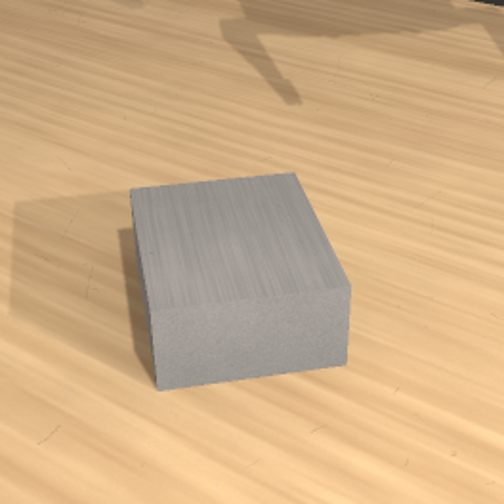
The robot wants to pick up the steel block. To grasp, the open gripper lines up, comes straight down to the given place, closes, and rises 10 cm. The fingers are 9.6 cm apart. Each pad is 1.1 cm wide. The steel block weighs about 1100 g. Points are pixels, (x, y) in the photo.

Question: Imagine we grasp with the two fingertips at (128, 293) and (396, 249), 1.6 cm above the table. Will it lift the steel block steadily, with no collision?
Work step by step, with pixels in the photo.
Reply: Way in: clear.
The fingers overlap it by 1.6 cm from their tips.
Width at the pads: 6.1 cm
Once gripped, the pads press on it head-on.
Weight: about 1100 g
Center of mass: (232, 272), 0.3 cm horizontally from the middle of where it's gripped
The pads can hold that.
Answer: Yes.
